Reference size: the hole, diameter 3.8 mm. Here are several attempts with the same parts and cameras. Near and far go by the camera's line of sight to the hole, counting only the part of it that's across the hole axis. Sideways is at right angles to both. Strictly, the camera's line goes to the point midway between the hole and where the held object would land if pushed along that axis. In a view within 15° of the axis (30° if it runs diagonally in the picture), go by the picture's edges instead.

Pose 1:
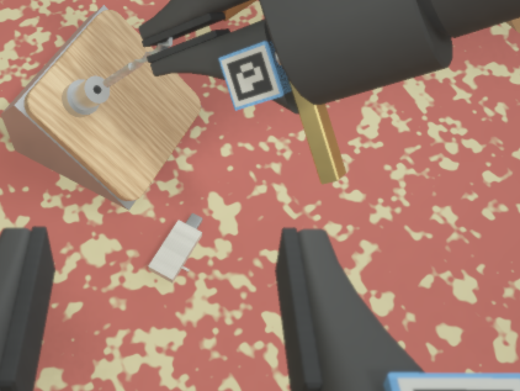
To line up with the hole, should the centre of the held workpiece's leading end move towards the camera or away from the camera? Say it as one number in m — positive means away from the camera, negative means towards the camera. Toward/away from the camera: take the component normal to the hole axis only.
0.0016

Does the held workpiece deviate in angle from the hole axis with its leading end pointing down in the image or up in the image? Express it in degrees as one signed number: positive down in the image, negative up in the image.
2.1
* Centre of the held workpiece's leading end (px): (106,83)

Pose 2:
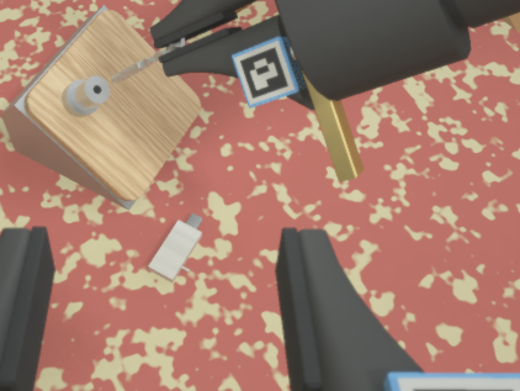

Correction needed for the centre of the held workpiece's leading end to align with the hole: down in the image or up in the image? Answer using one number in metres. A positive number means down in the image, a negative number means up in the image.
0.0000

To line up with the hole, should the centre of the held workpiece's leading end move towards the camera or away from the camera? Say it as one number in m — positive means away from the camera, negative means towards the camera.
0.0000

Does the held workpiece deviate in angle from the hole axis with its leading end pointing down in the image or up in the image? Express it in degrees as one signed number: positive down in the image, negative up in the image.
0.0
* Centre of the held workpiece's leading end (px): (114,80)

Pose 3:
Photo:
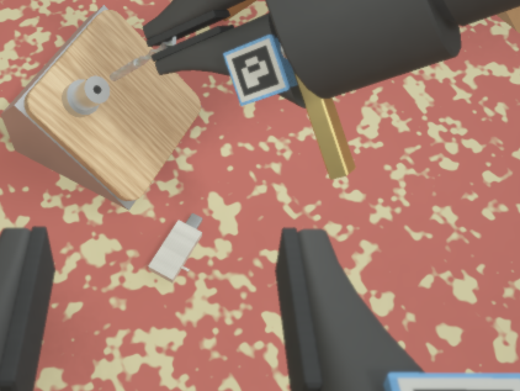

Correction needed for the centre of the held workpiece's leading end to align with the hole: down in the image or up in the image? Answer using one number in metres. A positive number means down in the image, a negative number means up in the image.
0.0011

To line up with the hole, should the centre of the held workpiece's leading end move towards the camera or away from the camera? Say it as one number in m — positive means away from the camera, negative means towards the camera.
-0.0012
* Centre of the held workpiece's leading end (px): (113,77)

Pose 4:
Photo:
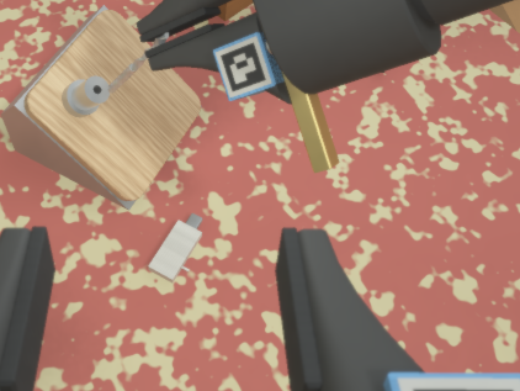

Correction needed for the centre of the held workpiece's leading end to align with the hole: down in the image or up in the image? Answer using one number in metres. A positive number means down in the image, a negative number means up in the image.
-0.0026

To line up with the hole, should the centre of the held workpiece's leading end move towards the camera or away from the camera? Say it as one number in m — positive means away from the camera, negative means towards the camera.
-0.0014

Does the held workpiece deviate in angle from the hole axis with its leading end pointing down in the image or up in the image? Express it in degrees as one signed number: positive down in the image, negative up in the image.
8.9
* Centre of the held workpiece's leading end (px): (110,89)

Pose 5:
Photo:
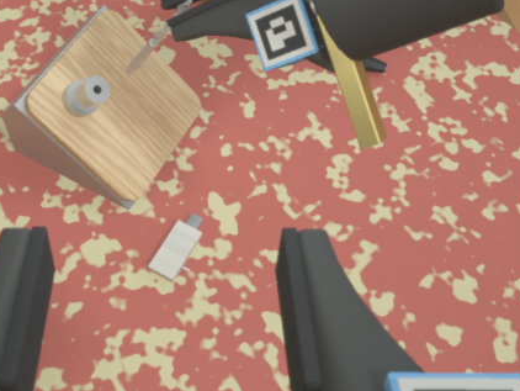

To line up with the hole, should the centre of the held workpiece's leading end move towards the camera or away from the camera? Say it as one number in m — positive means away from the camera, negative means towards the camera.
0.0012

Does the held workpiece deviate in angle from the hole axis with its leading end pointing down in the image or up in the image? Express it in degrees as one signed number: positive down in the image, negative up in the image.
12.0
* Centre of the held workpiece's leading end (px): (129,70)

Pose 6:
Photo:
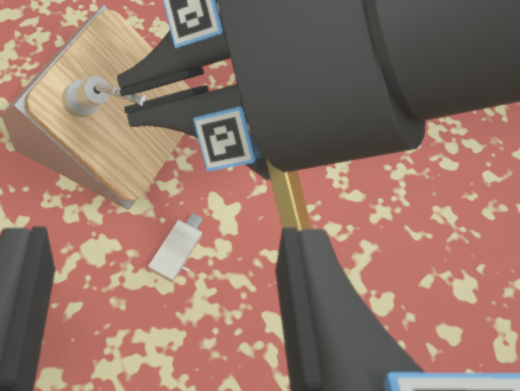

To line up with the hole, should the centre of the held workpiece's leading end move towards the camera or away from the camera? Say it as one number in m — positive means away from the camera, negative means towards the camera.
0.0031

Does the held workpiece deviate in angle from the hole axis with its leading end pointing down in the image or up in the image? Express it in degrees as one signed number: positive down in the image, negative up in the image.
-12.8
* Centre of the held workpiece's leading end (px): (99,86)

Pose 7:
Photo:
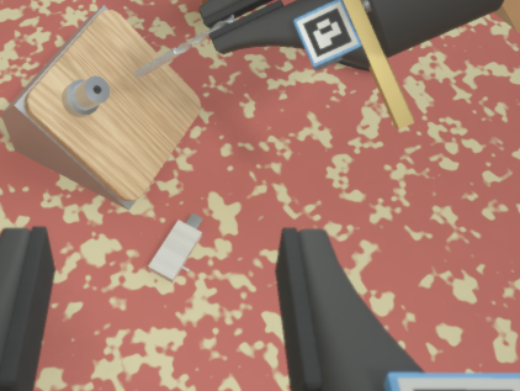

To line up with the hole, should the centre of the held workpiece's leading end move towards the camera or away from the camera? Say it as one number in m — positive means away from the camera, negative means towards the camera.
-0.0084

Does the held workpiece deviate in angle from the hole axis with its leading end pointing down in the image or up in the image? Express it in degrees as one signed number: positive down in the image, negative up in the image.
1.8
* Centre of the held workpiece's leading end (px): (137,75)

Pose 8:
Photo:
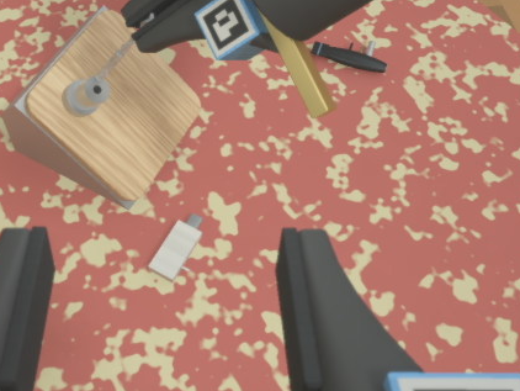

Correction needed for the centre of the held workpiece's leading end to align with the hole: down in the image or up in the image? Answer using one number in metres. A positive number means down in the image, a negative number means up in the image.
0.0038

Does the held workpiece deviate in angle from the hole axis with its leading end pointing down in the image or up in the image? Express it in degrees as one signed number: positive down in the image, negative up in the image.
10.4
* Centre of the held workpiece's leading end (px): (99,77)
